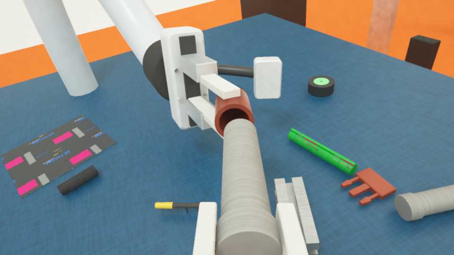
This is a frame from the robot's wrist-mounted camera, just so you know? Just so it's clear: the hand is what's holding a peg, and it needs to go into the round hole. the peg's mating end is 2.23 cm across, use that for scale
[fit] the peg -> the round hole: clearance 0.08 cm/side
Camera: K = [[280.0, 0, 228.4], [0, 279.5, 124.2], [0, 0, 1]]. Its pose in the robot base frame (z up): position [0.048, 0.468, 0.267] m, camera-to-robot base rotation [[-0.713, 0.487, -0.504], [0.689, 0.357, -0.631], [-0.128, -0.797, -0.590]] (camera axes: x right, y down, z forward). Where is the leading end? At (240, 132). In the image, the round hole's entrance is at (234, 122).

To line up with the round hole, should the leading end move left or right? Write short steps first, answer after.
Leading end at (240, 132), round hole at (234, 122)
Gap along the axis ≈ 25.5 mm
Pushed straight in, it lands at (237, 117)
Its miss has a component of 4.2 px right
Scale that way ≈ 1.3 px/mm
Offset = 4.2 / 1.3 = 3.2 mm
Answer: Left
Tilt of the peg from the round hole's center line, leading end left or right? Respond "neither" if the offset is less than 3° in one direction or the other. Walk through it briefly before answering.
Leading end at (240, 132)
50 mm back along its center line: (243, 177)
If it were straight, that would be at (246, 175)
The difference has a component of 3.1 px left
At about 1.9 px/mm, that's 3.1 / 1.9 = 1.6 mm
Its back end leans asin(1.6 / 50) = 2° that way, so its leading end points right
Answer: neither
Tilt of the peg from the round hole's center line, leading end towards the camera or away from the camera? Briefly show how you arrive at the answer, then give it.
Leading end at (240, 132)
50 mm back along its center line: (243, 177)
If it were straight, that would be at (246, 175)
The difference has a component of 2.2 px away from the camera
At about 1.57 px/mm, that's 2.2 / 1.57 = 1.4 mm
Its back end leans asin(1.4 / 50) = 2° that way, so its leading end points towards the camera
Answer: Towards
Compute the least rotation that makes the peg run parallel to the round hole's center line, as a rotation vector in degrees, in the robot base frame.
[1, -1, 2]
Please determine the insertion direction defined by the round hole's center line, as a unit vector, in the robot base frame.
[-0.64, -0.74, -0.19]
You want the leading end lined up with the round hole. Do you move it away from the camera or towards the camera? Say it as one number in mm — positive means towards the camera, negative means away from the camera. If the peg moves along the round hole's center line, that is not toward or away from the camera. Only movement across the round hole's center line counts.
-3.8
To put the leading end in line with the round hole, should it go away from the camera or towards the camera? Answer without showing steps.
Away
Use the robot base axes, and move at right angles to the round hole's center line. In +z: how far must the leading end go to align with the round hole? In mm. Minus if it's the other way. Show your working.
Move right ≈ -3.3 mm, along [-0.75, 0.66, -0.01]
Move away from the camera ≈ 3.8 mm, along [0.14, 0.14, -0.98]
z: -3.3 × -0.01 + 3.8 × -0.98 = -3.7 mm
Answer: -3.7
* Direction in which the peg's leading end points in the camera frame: [0.00, -0.45, 0.89]
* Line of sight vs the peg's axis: 29°
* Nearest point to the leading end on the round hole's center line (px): (235, 137)
